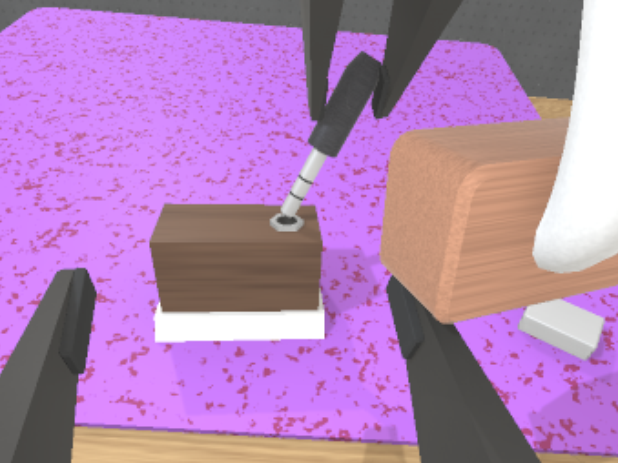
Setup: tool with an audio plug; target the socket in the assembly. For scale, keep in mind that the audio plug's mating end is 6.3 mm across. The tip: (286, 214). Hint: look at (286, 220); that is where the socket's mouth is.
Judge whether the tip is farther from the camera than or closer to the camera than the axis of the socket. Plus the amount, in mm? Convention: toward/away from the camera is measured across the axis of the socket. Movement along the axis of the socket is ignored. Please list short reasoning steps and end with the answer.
Tip at (286, 214), socket at (286, 220)
Gap along the axis ≈ 1.1 mm
Pushed straight in, it lands at (286, 217)
Its miss has a component of 3.3 px farther from the camera
Scale that way ≈ 1.1 px/mm
Offset = 3.3 / 1.1 = 3.0 mm
So: 3.0 mm farther
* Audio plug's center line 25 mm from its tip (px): (315, 160)
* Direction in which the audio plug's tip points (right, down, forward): [-0.49, 0.75, 0.44]
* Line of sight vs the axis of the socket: 63°
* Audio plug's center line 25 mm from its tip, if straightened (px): (287, 154)
